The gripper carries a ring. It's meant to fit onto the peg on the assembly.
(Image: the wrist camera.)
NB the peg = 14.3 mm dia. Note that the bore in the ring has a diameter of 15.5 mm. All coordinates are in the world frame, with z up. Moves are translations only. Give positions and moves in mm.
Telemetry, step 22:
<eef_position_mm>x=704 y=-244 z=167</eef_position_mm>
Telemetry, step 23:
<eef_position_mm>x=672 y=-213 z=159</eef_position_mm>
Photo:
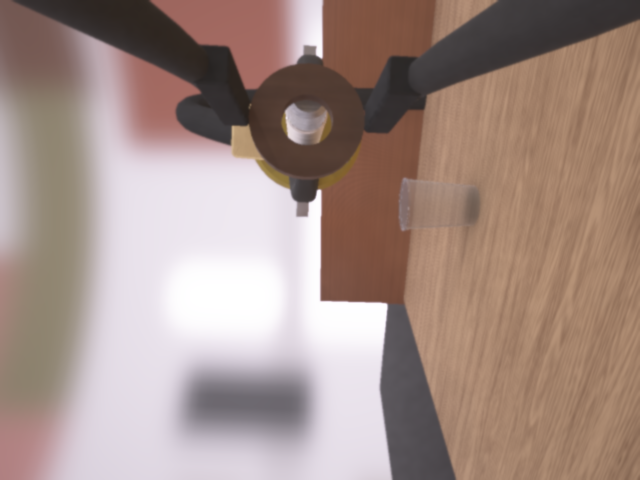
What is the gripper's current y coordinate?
-213 mm
